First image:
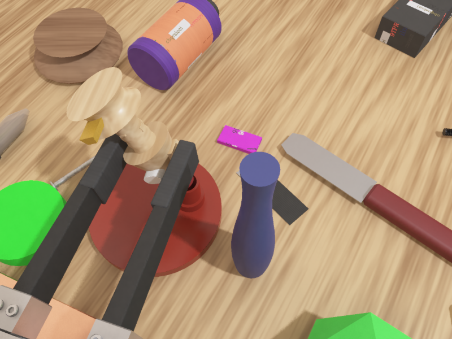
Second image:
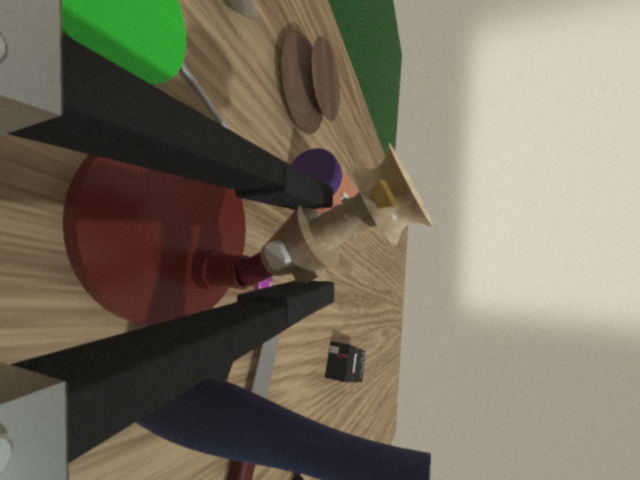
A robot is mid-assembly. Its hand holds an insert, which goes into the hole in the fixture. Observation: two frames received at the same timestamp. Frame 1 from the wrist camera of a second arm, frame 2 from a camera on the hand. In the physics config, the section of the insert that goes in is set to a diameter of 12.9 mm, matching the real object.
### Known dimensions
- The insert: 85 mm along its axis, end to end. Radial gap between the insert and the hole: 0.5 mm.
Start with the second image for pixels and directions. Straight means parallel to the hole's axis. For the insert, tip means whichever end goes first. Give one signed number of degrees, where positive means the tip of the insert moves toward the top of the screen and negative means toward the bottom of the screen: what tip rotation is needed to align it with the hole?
26
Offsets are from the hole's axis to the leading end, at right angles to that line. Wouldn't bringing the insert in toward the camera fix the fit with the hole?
No
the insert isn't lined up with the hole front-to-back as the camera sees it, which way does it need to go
back, away from the camera
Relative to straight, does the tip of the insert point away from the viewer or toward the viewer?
away
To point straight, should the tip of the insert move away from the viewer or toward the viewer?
toward
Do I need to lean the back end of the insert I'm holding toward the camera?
No.
